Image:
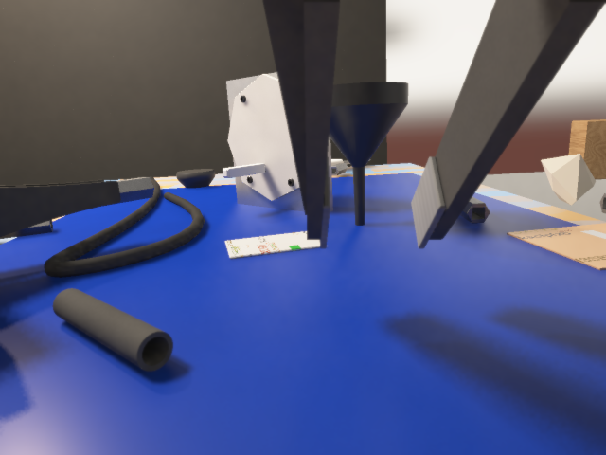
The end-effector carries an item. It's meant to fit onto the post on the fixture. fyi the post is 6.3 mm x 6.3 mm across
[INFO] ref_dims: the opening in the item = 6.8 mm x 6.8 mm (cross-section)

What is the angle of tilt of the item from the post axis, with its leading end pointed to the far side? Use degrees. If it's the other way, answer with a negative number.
0

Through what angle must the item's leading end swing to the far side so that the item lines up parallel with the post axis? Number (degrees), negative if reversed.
0

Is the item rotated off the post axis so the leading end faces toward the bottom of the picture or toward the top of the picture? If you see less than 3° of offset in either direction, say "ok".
ok

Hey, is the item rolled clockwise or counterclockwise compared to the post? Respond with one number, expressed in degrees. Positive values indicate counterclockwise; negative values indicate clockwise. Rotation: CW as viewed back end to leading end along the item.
+1

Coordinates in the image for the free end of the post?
(224, 173)

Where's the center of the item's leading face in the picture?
(148, 187)

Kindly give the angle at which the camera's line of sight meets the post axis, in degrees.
52°

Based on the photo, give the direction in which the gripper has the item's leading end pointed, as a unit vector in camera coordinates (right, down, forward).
[0.66, -0.21, 0.72]

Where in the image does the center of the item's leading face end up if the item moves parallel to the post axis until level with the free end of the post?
(225, 175)

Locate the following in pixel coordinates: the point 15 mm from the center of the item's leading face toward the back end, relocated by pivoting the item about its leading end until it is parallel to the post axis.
(122, 191)
